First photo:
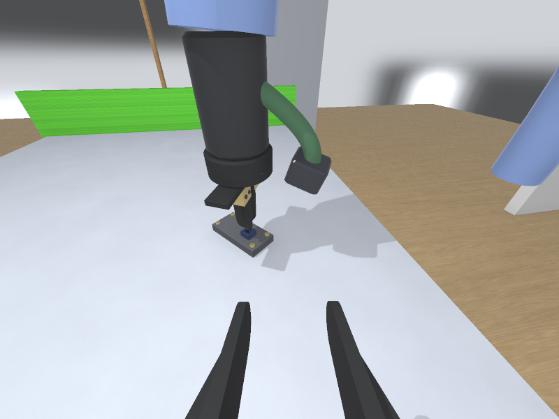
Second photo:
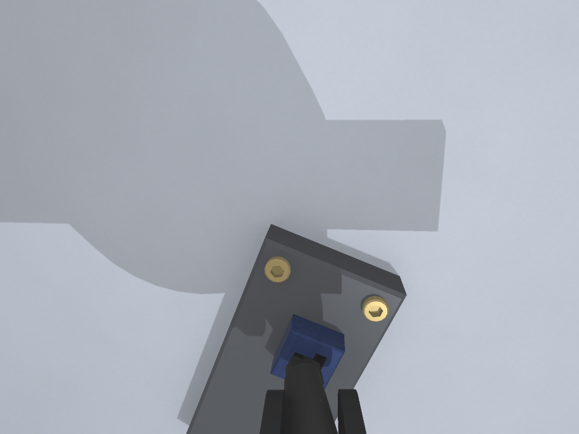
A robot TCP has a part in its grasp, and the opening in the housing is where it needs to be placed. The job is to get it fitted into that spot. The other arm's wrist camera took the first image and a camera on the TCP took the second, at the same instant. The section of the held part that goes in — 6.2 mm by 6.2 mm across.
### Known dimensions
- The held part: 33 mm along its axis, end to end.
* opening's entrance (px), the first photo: x=248, y=230
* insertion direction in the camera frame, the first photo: [0.00, 0.82, 0.57]
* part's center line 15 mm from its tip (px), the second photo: x=306, y=406
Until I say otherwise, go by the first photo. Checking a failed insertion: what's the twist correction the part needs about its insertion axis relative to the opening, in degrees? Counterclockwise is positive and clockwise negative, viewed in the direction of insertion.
7°
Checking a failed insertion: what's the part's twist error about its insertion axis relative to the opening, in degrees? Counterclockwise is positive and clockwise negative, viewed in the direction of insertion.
-7°
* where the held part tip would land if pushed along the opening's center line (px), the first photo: x=249, y=229
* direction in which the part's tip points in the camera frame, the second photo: [-0.07, -0.23, 0.97]
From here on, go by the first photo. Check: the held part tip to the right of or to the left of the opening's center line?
right
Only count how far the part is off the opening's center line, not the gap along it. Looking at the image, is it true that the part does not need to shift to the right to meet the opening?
Yes
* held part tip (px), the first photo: x=249, y=229
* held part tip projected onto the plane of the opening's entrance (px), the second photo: x=299, y=359
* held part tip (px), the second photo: x=299, y=360
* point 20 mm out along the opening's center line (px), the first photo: x=246, y=217
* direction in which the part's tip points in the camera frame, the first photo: [-0.02, 0.70, 0.71]
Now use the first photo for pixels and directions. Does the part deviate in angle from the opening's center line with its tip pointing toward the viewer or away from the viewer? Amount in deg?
11 degrees away
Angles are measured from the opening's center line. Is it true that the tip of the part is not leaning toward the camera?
Yes
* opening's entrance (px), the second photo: x=306, y=363
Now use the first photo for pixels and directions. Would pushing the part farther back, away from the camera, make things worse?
Yes
